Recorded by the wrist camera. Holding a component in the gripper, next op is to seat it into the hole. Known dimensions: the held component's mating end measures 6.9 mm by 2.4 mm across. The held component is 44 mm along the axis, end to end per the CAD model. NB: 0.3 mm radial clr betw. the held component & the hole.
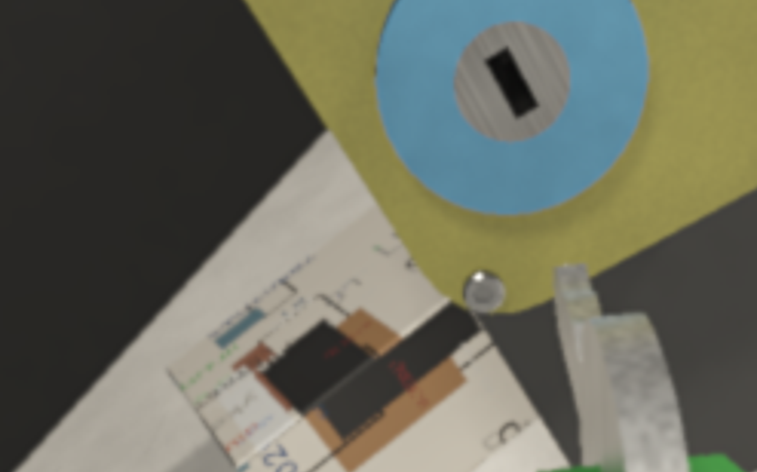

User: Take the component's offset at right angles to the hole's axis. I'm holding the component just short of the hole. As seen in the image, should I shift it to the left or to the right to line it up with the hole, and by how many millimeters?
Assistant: To the left, 0.7 mm
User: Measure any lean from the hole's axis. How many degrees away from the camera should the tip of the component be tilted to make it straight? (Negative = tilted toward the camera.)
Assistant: 2°
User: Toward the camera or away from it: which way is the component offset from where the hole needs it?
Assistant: Away
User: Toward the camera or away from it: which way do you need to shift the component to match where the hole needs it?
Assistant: Toward
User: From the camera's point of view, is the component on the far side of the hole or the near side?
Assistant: The far side
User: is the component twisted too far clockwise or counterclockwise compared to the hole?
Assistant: clockwise
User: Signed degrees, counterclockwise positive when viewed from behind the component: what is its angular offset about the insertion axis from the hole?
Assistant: -25
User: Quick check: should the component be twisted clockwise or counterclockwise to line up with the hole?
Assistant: counterclockwise
